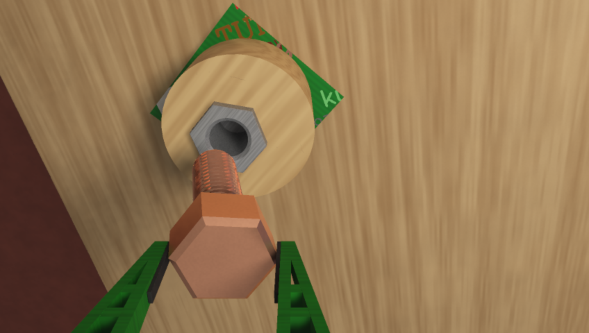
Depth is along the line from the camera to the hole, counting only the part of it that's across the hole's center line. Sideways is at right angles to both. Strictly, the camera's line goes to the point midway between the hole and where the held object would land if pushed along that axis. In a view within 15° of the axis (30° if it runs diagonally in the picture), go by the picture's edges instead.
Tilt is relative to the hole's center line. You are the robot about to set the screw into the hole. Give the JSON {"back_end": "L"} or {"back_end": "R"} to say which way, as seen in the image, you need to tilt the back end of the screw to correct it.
{"back_end": "L"}
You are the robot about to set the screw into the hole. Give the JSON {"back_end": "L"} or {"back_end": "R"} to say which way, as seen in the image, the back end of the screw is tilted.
{"back_end": "R"}
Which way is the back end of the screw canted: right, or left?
It's canted right.
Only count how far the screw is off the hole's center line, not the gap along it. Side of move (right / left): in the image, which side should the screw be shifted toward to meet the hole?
Right
